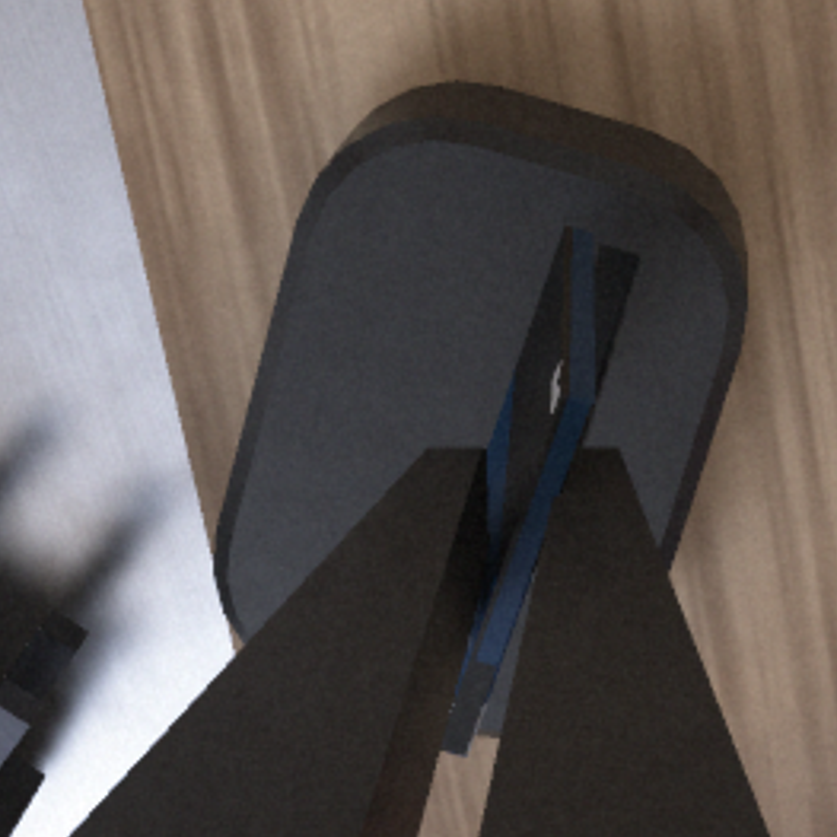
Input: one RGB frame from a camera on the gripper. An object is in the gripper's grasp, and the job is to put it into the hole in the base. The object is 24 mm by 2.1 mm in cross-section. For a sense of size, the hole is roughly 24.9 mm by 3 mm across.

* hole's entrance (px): [576, 399]
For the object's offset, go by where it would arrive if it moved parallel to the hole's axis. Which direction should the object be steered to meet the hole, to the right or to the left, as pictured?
It should be steered to the right.
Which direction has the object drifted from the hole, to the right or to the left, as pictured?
It has drifted to the left.
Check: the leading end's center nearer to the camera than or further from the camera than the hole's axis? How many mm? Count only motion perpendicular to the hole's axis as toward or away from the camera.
4.4 mm nearer
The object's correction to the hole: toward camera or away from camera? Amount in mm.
Away from camera, 4.4 mm.
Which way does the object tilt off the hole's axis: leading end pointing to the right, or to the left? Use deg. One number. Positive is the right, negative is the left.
-4
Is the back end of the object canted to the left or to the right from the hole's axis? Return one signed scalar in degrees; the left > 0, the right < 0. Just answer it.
-4
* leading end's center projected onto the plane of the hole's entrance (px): [539, 334]
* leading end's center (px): [526, 378]
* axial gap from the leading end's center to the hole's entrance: 9.5 mm
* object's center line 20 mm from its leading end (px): [518, 494]
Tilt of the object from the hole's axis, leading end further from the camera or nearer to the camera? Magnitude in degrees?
0 degrees
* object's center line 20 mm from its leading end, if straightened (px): [496, 488]
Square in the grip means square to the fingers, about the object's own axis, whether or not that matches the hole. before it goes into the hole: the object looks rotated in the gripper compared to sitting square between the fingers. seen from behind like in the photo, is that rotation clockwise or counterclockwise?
clockwise
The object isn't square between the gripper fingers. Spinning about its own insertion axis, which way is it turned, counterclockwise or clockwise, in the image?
clockwise
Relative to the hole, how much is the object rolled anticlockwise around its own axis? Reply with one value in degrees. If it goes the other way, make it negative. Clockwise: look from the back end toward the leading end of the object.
-3
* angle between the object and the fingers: 4 degrees
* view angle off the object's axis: 22 degrees
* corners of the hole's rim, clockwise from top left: [602, 246], [640, 257], [552, 546], [515, 535]
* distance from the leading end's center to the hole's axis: 6.0 mm
